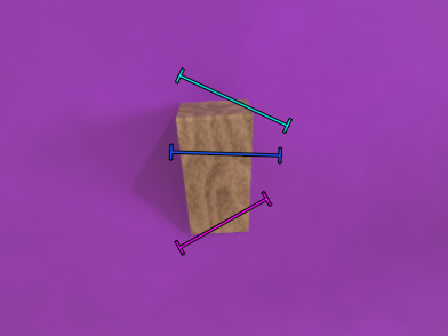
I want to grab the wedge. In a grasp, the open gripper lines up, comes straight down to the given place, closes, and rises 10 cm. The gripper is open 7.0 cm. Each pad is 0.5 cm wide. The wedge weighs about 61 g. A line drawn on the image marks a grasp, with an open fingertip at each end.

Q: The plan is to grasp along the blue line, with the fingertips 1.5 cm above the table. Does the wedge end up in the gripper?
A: Yes.
